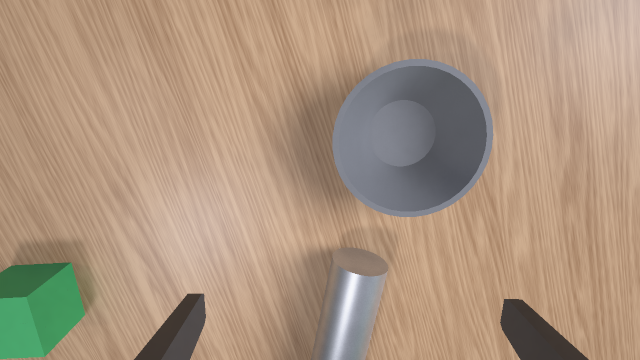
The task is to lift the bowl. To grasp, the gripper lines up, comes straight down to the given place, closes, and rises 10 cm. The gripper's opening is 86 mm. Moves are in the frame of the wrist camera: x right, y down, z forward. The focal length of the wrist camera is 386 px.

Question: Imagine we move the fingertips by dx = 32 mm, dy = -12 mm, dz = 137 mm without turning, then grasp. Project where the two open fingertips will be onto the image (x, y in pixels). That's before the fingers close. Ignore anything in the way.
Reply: (318, 217) and (452, 219)

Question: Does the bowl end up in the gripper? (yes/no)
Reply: no

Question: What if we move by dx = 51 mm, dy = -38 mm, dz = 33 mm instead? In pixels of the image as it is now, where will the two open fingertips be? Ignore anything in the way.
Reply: (367, 175) and (596, 179)
